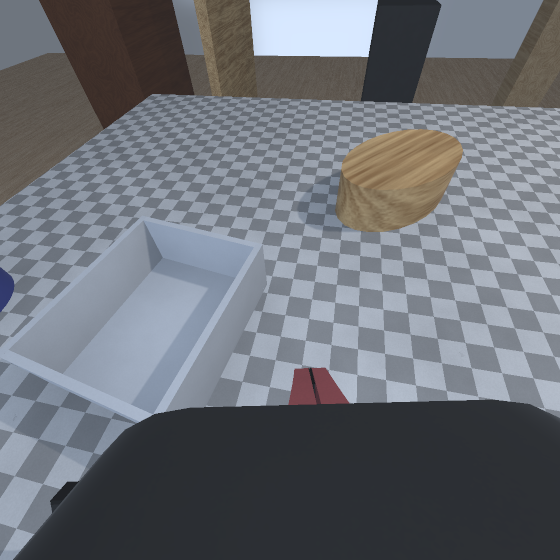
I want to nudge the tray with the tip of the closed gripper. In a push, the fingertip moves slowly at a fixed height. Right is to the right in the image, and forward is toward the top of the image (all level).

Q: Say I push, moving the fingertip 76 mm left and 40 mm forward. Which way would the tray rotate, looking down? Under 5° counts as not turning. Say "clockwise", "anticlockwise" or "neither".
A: neither

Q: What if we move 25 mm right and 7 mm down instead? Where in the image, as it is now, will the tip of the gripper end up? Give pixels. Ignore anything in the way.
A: [362, 383]

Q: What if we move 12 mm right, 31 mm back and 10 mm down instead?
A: [344, 464]

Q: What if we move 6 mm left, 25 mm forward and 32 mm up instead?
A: [295, 289]

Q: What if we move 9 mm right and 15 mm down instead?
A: [326, 388]

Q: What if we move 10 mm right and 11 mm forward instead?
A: [329, 353]

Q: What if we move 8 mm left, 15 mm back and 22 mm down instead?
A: [291, 426]

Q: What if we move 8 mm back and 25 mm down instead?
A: [308, 411]
